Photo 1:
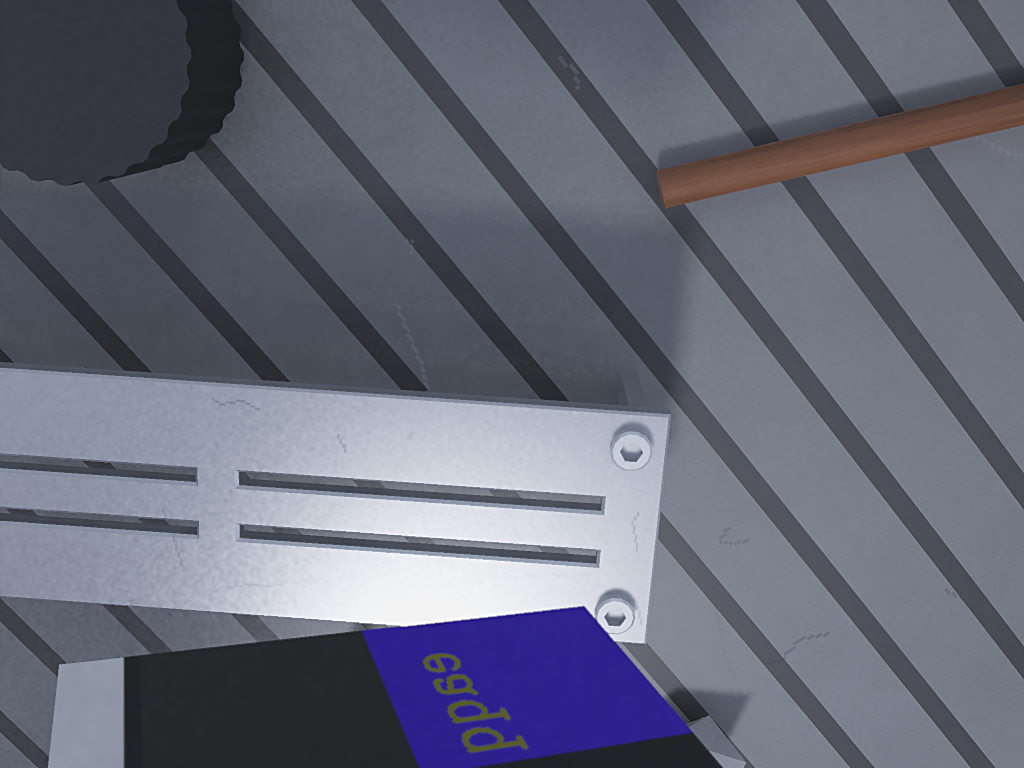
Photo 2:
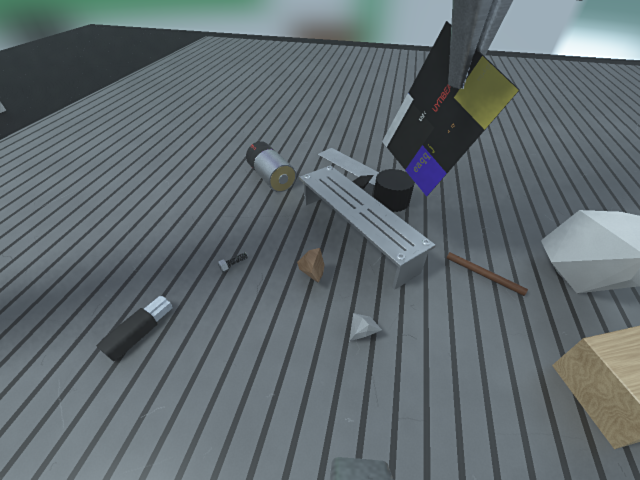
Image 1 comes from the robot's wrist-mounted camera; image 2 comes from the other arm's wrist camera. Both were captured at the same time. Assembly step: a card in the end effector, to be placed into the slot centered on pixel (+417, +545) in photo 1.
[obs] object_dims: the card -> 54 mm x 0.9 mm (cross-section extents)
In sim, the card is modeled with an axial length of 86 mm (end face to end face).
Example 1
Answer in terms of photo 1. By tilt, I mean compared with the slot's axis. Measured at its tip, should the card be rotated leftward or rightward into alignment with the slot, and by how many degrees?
Rightward, 20°

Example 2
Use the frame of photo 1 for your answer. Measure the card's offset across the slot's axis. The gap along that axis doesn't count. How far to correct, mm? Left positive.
-5.3 mm

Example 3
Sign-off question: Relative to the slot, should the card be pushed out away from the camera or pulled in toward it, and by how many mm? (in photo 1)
Out away from the camera, 13.0 mm

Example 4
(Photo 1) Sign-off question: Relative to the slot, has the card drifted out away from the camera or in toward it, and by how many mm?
In toward the camera, 13.0 mm
